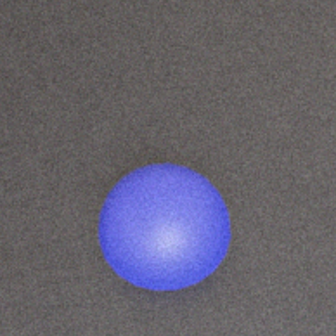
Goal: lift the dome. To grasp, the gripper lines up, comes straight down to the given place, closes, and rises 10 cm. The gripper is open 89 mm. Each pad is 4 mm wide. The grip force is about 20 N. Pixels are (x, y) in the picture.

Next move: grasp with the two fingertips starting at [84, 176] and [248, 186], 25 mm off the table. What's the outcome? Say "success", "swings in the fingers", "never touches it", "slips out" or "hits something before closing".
slips out
